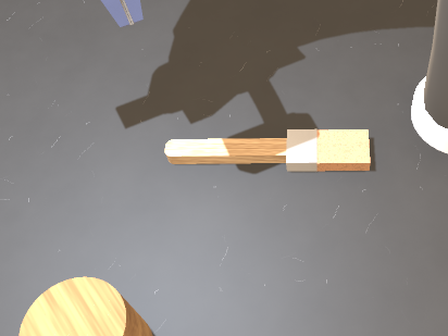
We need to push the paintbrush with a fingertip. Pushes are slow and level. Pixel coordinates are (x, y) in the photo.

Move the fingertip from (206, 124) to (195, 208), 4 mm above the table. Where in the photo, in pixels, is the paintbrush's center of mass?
(282, 150)

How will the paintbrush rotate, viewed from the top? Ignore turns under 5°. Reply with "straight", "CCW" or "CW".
CCW
